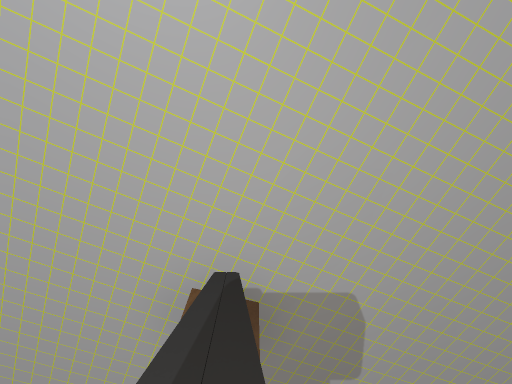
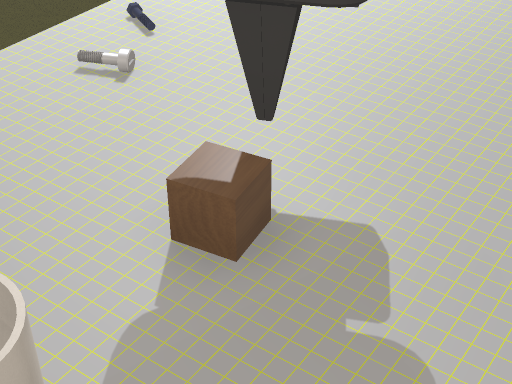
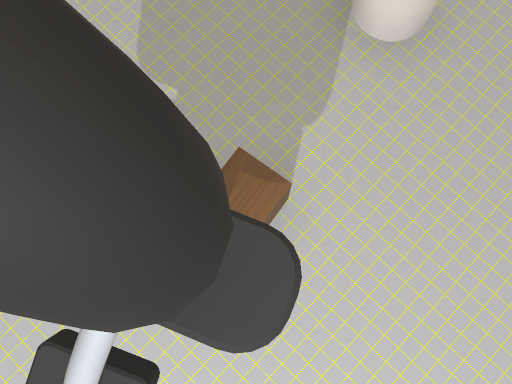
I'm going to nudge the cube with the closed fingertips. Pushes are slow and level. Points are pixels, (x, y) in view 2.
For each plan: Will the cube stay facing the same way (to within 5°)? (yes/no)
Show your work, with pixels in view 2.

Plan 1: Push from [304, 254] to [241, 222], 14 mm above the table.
Center of mass: [220, 200]
The line of the push goes through the center of mass.
That leaves almost no lever to turn it.
Answer: yes
